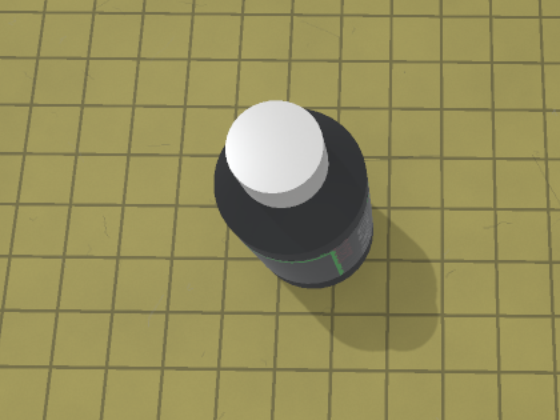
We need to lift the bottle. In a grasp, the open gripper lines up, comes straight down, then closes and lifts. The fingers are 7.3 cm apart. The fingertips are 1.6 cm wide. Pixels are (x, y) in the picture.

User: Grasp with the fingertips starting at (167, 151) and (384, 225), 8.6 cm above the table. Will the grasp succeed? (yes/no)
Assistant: yes
